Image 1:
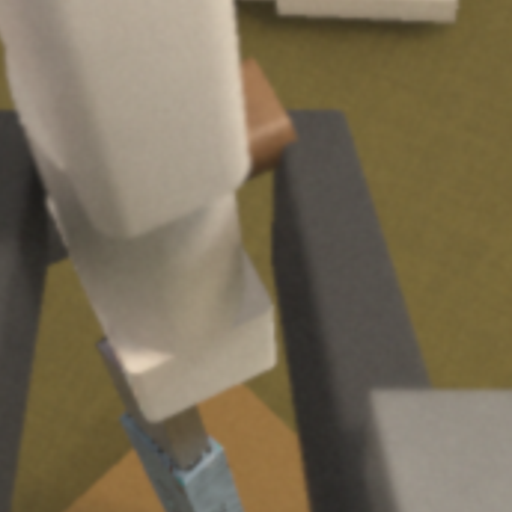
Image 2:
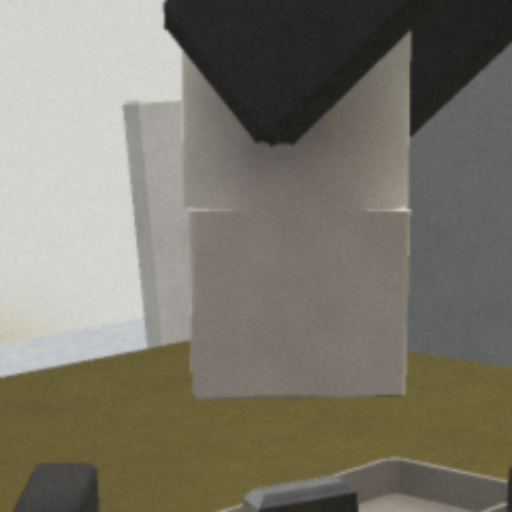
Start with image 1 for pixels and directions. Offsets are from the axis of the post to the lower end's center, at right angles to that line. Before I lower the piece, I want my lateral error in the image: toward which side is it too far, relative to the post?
The right.
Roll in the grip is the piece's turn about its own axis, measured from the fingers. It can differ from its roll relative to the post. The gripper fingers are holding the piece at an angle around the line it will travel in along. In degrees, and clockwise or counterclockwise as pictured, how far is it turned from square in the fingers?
25 degrees, counterclockwise
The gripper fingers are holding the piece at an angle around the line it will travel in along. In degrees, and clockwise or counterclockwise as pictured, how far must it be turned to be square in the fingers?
25 degrees, clockwise
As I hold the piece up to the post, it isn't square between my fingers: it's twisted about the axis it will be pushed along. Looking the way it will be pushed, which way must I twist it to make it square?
Clockwise
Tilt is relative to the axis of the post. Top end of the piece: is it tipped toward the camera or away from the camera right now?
toward
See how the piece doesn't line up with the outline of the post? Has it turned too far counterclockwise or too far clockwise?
clockwise
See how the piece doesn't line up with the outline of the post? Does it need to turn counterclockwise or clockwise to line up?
counterclockwise
